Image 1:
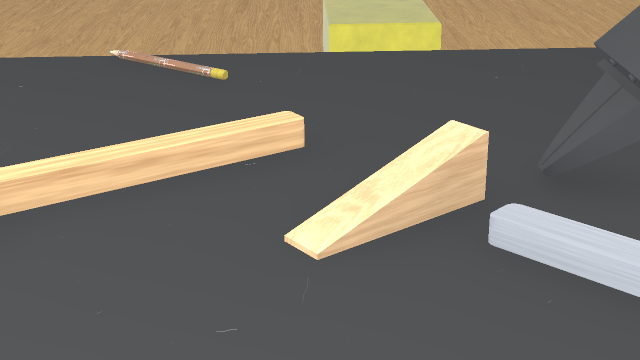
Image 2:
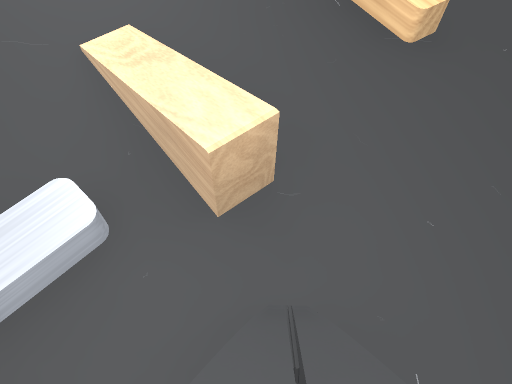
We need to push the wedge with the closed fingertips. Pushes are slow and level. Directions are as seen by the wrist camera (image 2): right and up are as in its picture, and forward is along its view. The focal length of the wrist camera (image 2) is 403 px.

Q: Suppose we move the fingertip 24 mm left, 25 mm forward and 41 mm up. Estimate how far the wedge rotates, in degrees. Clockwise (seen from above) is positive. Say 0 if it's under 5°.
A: 0

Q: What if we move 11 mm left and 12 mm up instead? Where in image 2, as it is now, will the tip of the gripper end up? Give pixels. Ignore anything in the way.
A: [249, 270]
